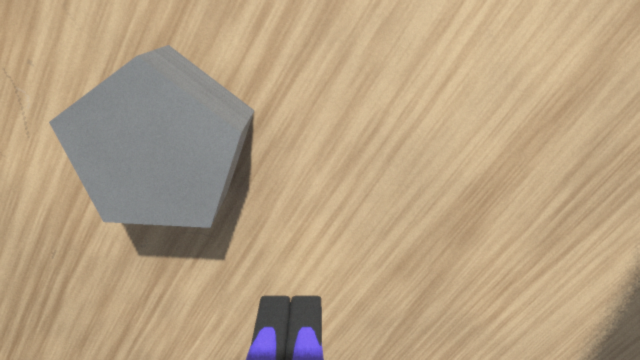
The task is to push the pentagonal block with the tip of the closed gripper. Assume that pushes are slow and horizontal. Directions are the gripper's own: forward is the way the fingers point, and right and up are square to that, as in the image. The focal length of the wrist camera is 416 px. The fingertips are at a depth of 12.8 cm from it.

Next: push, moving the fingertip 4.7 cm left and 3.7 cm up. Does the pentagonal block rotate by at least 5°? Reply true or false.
true

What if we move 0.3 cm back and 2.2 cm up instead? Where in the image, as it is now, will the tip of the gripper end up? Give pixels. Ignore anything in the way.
(288, 257)

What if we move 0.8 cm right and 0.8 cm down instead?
(317, 331)
